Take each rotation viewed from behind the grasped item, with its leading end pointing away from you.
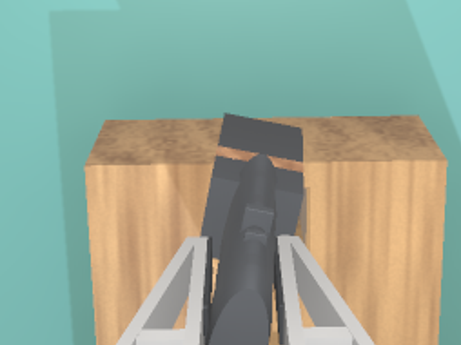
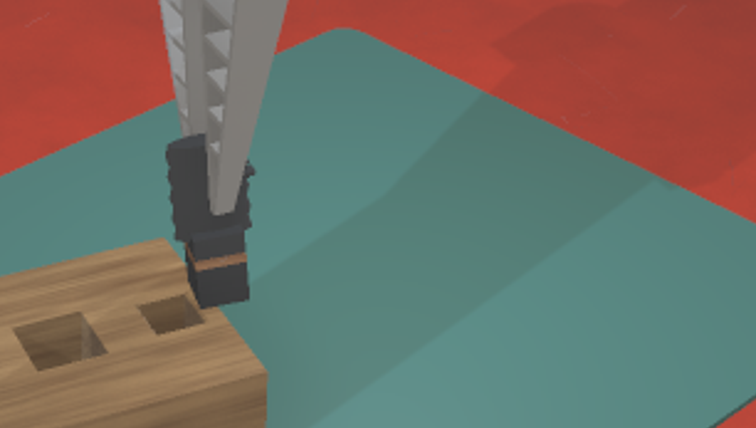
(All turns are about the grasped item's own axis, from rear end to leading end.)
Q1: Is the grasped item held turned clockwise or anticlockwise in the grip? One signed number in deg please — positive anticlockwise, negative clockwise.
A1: -11

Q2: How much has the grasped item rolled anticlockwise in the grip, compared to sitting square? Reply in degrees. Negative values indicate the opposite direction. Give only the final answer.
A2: -11

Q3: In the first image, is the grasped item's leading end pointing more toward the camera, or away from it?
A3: Away
